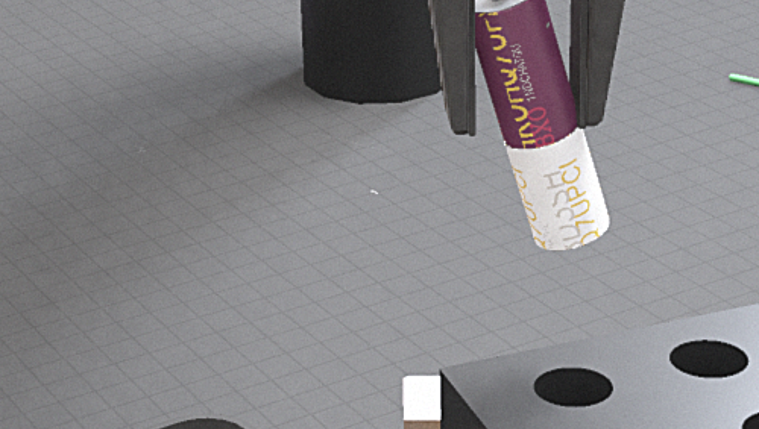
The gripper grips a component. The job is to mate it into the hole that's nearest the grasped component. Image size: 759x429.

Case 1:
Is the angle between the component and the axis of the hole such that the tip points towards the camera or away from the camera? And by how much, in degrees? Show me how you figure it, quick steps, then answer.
If it were straight, the component would be seen about 64° from end-on
It's seen about 61° from end-on
Its back end leans 64 - 61 = 3° towards the camera, so its tip points away from the camera
=> away, 3 degrees
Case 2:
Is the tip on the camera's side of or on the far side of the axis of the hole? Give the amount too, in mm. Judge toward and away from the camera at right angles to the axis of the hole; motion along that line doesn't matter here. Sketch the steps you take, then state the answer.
Tip at [571, 231], hole at [573, 386]
Gap along the axis ≈ 31.7 mm
Pushed straight in, it lands at [569, 376]
Its miss has a component of 10.2 px away from the camera
Scale that way ≈ 2.6 px/mm
Offset = 10.2 / 2.6 = 3.9 mm
=> far side, 3.9 mm
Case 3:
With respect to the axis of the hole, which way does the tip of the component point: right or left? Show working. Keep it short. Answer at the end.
Tip at [571, 231]
30 mm back along its center line: [530, 92]
If it were straight, that would be at [574, 83]
The difference has a component of 43.9 px left
At about 5.58 px/mm, that's 43.9 / 5.58 = 7.9 mm
Its back end leans asin(7.9 / 30) = 15° that way, so its tip points right
=> right
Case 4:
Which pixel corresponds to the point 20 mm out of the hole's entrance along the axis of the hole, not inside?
[575, 296]
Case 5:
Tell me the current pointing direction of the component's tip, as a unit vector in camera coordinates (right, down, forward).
[0.33, 0.83, 0.46]
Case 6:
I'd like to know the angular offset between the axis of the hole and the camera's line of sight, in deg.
59 degrees
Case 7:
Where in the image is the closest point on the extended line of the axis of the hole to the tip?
[576, 240]
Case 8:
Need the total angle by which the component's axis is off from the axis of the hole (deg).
16 degrees
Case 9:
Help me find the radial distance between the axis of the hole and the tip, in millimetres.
4.0 mm
